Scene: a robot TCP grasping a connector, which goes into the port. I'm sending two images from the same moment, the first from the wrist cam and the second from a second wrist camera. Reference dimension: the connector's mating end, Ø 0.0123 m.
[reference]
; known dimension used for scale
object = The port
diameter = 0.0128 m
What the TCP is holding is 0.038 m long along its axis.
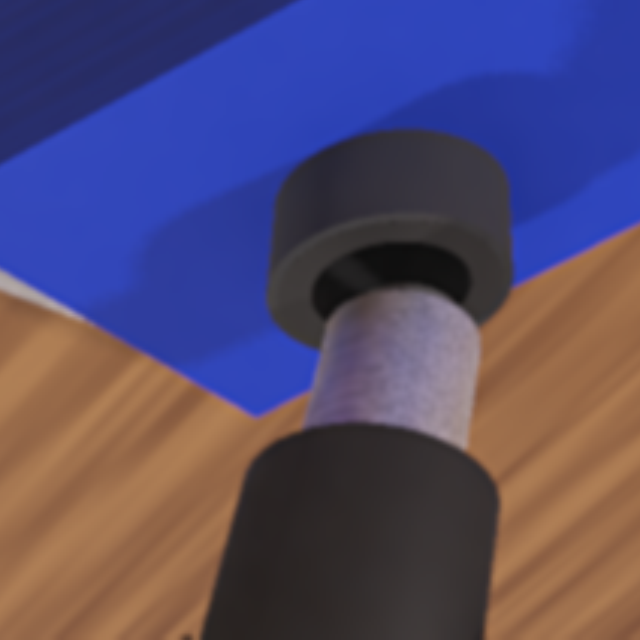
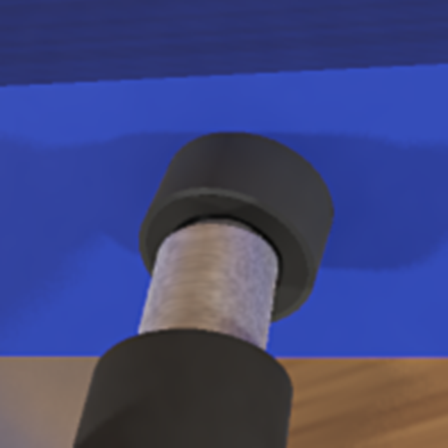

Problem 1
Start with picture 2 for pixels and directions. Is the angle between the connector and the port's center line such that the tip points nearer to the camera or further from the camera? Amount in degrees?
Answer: 3.9° nearer
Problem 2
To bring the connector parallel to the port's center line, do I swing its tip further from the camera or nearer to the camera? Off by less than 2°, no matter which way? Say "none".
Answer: further
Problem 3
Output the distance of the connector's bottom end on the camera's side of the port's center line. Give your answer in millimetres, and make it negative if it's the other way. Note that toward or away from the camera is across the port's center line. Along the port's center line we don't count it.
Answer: 3
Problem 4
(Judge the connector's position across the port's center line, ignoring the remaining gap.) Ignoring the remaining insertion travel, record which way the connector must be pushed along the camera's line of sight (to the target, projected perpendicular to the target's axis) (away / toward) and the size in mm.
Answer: Away, 3 mm
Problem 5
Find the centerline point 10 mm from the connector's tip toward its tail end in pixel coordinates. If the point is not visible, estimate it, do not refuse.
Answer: [201, 343]
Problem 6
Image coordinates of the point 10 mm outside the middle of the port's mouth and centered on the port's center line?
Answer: [192, 347]
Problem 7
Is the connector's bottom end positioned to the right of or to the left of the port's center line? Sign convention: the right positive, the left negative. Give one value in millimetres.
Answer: -1
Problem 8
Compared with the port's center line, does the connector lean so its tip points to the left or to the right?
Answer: left
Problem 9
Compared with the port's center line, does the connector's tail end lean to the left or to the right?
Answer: right
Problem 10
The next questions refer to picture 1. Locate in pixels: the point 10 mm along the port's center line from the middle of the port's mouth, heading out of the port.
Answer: [390, 415]
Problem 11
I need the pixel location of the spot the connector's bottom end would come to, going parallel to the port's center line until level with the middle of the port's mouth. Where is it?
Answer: [408, 307]
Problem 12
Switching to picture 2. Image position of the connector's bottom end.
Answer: [221, 245]
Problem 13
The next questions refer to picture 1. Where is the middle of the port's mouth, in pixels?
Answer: [392, 288]
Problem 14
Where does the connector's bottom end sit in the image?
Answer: [408, 318]
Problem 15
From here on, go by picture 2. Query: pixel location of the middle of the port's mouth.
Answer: [226, 258]
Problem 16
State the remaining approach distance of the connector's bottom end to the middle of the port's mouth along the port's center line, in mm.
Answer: 1 mm
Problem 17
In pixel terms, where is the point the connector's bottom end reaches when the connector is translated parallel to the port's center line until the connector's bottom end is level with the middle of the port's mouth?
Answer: [224, 237]
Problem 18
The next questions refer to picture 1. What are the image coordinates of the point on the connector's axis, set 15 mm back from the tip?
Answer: [369, 513]
